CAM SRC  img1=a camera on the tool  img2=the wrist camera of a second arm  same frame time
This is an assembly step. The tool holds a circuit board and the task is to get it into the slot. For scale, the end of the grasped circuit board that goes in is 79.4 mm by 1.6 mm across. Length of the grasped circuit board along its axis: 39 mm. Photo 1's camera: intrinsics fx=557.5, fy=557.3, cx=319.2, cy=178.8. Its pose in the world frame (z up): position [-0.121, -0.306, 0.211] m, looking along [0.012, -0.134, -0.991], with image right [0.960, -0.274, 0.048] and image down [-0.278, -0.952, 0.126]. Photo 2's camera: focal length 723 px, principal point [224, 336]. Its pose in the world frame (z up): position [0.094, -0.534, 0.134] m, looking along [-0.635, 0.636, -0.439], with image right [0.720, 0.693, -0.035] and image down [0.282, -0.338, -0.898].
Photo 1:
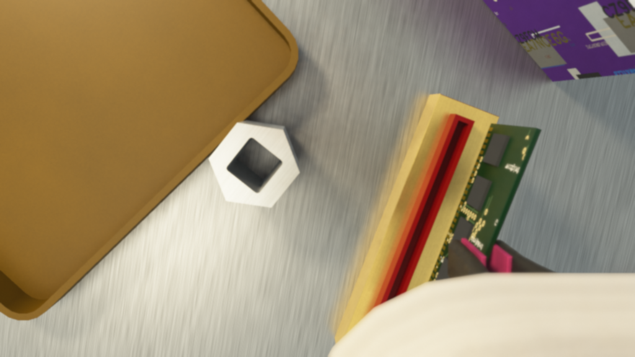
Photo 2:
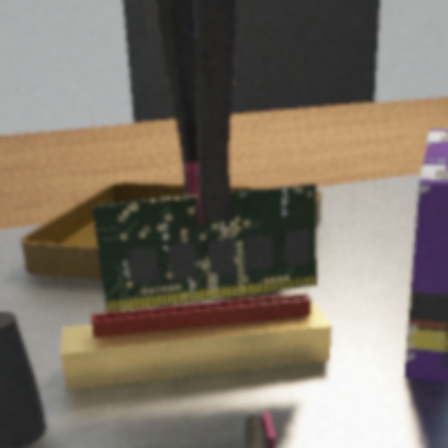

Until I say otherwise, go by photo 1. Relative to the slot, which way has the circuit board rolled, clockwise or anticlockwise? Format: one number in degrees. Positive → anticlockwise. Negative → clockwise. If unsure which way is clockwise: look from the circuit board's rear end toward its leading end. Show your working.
Across its leading end, its midline runs from [409, 335] to [491, 129]
Matched to the slot, that would run from [407, 335] to [492, 129]
So it's rolled about 1° anticlockwise
=> 1

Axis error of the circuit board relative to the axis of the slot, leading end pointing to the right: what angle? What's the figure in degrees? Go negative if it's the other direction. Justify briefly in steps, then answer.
Leading end at [449, 235]
10 mm back along its center line: [456, 242]
If it were straight, that would be at [457, 242]
The difference has a component of 1.5 px to the left
At about 3.08 px/mm, that's 1.5 / 3.08 = 0.5 mm
Its rear end leans asin(0.5 / 10) = 3° that way, so its leading end points to the right
=> 3

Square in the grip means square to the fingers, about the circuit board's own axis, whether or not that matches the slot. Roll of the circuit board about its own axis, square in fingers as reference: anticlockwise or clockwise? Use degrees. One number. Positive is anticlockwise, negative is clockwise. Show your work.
Across its leading end, its midline runs from [409, 335] to [491, 129]
Square in the fingers, that would run from [445, 342] to [452, 122]
So it's rolled about 20° clockwise
=> -20

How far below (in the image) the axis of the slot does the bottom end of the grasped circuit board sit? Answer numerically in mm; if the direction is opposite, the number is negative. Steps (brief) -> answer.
Leading end at [449, 235], slot at [419, 232]
Gap along the axis ≈ 6.3 mm
Pushed straight in, it lands at [444, 231]
Its miss has a component of 1.0 px toward the top of the picture
Scale that way ≈ 2.81 px/mm
Offset = 1.0 / 2.81 = 0.4 mm
=> -0.4
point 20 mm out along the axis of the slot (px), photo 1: [434, 246]
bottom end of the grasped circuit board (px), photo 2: [213, 298]
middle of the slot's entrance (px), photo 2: [202, 306]
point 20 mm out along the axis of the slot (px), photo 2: [200, 257]
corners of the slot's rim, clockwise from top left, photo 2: [95, 315], [304, 294], [307, 298], [95, 319]
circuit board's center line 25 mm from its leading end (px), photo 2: [209, 233]
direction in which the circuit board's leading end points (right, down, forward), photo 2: [0.06, 0.91, 0.40]
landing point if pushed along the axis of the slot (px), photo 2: [214, 314]
